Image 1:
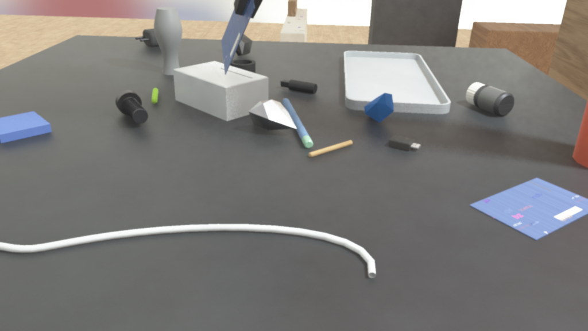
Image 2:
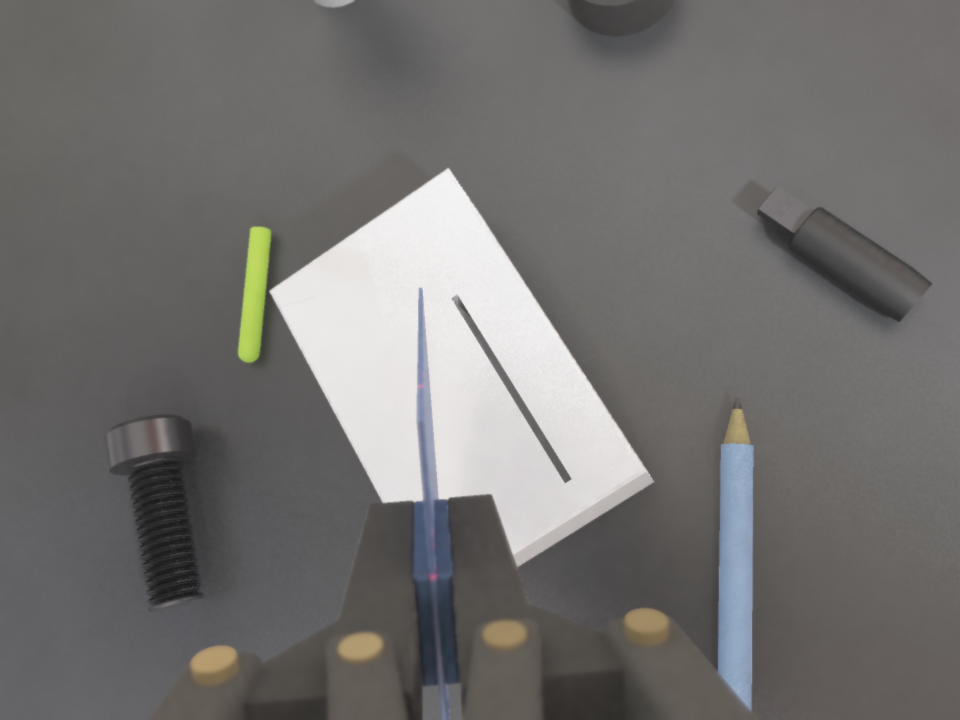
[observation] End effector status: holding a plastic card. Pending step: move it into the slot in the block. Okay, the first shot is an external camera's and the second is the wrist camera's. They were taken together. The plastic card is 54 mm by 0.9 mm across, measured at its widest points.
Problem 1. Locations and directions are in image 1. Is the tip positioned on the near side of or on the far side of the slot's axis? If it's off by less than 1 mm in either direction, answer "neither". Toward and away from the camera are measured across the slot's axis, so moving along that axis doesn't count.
Near side
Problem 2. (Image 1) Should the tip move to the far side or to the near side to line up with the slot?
Far side
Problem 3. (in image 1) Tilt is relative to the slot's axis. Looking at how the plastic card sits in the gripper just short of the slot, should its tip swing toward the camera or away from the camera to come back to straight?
Its tip should swing 26° toward the camera.
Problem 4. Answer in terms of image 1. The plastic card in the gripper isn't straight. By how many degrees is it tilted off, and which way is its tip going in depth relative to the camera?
26°, tip away from the camera
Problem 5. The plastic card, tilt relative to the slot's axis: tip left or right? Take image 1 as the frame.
Left
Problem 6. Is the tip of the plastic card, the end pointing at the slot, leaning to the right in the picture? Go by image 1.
No
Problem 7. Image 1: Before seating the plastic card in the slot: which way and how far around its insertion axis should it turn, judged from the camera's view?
counterclockwise 30°
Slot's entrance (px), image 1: (235, 73)
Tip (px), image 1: (223, 57)
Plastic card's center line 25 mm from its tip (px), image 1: (230, 39)
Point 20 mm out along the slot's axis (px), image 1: (235, 55)
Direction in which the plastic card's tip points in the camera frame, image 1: [-0.41, 0.59, 0.69]
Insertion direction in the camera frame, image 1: [-0.02, 0.90, 0.43]
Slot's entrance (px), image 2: (509, 385)
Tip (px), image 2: (429, 405)
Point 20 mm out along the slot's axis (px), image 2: (489, 369)
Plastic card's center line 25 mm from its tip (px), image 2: (430, 445)
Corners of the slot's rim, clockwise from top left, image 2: (451, 299), (458, 295), (571, 477), (564, 482)
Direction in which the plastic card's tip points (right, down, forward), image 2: [-0.07, -0.27, 0.96]
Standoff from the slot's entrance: 19.7 mm
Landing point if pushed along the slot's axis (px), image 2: (453, 417)
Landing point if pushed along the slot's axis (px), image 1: (224, 75)
